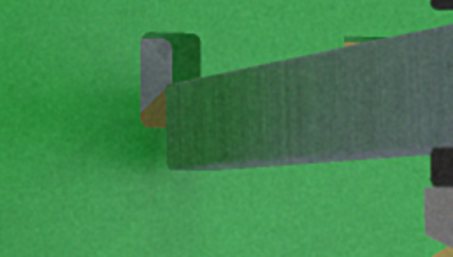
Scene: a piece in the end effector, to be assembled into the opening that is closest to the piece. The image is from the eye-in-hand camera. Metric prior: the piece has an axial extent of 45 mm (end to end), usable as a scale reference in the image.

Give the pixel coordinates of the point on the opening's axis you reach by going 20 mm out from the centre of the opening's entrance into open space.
[347, 56]
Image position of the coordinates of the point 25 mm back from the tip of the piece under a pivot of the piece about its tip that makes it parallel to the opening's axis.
[441, 112]
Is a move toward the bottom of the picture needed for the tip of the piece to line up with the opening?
No
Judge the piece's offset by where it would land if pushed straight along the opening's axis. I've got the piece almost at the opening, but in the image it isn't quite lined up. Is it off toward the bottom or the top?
bottom
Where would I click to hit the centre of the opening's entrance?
[171, 80]
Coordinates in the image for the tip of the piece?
[190, 127]
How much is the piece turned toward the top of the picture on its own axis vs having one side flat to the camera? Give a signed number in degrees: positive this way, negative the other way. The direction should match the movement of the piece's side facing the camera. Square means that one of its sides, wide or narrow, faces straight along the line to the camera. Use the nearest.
7.6
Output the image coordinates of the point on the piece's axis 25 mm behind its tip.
[423, 95]
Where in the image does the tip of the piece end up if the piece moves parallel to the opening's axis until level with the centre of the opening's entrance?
[171, 129]
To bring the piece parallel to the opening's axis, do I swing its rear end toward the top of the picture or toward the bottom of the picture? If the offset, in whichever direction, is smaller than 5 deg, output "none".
none
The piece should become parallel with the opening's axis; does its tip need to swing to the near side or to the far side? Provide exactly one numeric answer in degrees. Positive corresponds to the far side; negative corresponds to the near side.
-2.7
